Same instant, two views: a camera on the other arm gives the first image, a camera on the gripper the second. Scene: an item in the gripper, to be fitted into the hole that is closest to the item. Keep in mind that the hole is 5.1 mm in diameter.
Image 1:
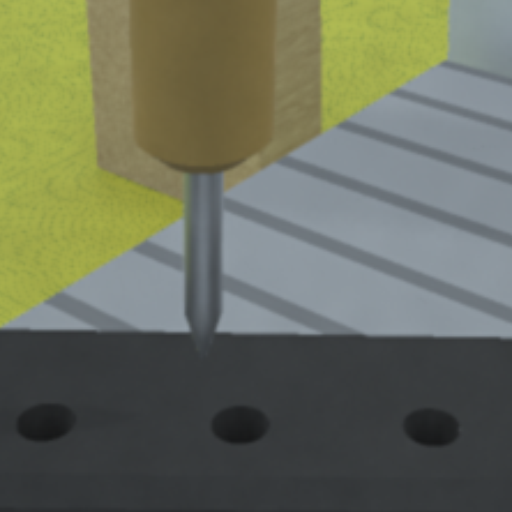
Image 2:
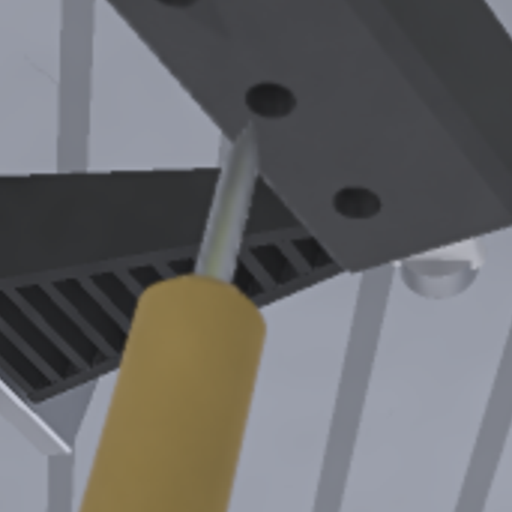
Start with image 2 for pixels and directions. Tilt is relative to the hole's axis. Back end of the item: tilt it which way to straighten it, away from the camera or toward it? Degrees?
Toward the camera, 3°

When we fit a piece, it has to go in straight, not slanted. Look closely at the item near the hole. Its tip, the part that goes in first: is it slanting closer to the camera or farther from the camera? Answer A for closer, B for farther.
A

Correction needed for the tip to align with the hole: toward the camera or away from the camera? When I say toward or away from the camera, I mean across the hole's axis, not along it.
Away

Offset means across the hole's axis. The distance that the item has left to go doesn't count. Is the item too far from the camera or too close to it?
Too close to the camera, by 3.1 mm.

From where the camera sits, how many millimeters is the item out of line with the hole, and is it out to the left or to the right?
1.4 mm, to the left

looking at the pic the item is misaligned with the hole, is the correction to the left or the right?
to the right

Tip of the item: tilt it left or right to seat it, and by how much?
Left by 3°

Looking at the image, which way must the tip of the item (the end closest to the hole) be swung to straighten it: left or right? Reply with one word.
left
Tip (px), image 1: (203, 357)
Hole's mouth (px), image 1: (240, 424)
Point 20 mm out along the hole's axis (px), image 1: (244, 219)
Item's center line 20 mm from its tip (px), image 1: (203, 154)
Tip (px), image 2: (251, 122)
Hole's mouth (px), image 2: (270, 100)
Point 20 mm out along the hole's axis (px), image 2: (244, 261)
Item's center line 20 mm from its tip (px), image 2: (207, 296)
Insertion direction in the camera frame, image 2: [0.13, -0.66, 0.74]
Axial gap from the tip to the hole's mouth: 6.2 mm
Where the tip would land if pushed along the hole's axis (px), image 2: (259, 76)
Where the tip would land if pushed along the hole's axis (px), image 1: (202, 417)
